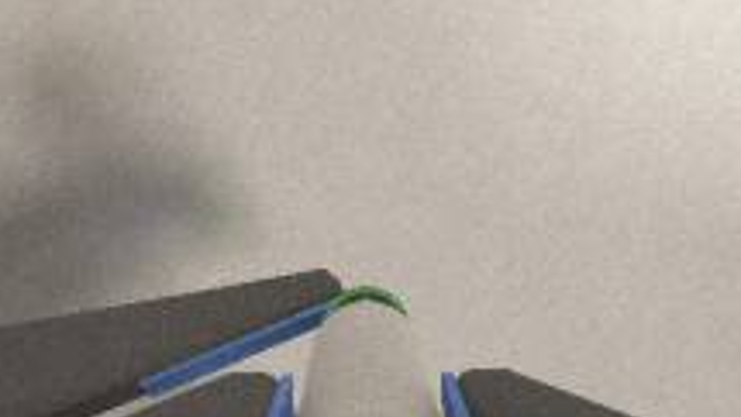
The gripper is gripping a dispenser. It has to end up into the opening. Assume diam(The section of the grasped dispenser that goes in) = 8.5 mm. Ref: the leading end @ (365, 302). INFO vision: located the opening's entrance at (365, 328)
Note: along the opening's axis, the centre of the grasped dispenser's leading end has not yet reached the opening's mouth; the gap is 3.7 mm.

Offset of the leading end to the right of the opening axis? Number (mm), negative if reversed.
0

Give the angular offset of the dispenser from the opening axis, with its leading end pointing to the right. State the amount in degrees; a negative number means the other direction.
0.1

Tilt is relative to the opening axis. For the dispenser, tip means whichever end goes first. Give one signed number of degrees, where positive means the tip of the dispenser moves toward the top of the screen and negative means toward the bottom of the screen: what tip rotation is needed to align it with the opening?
-21.6

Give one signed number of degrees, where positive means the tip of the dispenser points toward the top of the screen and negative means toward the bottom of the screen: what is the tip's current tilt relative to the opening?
21.6

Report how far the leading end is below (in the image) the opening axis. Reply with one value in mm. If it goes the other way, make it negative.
-4

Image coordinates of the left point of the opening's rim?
(328, 328)

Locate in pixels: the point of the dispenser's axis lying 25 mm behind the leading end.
(366, 326)

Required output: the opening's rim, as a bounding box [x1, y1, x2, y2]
[328, 292, 402, 365]

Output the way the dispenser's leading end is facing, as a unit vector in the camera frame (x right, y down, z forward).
[-0.04, -0.01, 1.00]

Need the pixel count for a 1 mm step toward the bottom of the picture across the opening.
5.4

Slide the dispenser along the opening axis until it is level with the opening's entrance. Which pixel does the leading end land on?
(365, 306)

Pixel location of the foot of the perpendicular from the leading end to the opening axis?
(366, 324)
